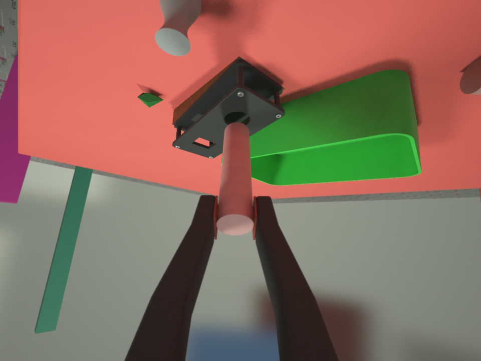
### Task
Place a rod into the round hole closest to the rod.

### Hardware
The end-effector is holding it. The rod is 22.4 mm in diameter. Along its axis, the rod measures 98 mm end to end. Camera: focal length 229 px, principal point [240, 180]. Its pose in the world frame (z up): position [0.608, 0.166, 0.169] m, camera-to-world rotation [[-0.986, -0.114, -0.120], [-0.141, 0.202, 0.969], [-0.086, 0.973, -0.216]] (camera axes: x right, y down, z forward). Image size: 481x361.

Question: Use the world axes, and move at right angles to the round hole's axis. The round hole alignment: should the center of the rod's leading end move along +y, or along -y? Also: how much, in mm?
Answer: -y, 3 mm
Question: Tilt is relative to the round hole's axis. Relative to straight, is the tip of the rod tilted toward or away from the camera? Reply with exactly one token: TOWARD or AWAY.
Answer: AWAY
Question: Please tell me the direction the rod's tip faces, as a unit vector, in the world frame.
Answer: [0.00, 0.54, -0.84]
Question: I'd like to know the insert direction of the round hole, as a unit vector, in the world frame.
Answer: [0.09, 0.14, -0.99]
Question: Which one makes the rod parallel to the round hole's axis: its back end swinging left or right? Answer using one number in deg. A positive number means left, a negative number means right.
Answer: -1
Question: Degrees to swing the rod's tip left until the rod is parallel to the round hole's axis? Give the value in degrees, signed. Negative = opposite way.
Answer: 1
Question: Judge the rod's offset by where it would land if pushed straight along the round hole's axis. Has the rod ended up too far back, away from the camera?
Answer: Yes
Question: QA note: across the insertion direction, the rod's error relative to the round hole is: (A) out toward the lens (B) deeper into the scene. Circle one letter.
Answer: B
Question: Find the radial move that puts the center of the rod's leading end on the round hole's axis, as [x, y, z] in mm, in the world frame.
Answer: [-0.1, -3.1, -0.5]
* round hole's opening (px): [237, 119]
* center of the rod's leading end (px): [236, 133]
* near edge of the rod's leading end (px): [236, 122]
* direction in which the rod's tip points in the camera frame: [0.00, -0.71, 0.70]
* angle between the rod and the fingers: 7°
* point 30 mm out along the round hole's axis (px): [237, 149]
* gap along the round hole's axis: 12 mm
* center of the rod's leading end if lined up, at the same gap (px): [237, 131]
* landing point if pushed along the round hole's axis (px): [236, 121]
